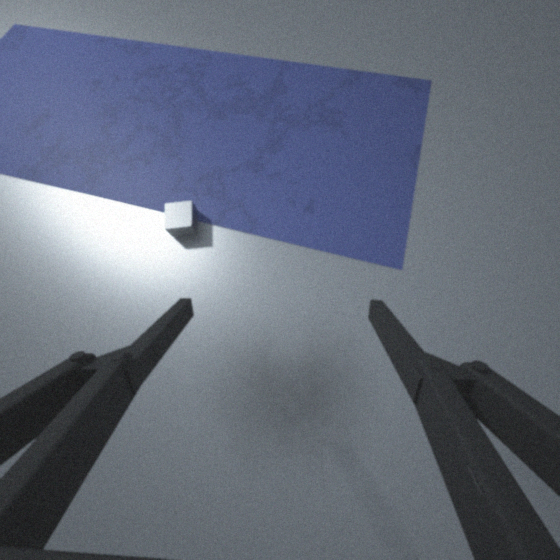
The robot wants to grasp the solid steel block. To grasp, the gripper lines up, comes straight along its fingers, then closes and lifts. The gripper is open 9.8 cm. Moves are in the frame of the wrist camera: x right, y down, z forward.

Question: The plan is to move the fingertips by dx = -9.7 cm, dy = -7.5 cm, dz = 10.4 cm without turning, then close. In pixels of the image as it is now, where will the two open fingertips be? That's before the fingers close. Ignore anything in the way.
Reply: (131, 218) and (229, 217)

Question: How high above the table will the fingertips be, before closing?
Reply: 1.0 cm

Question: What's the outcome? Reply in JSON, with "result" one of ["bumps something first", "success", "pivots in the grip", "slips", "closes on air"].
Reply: {"result": "success"}
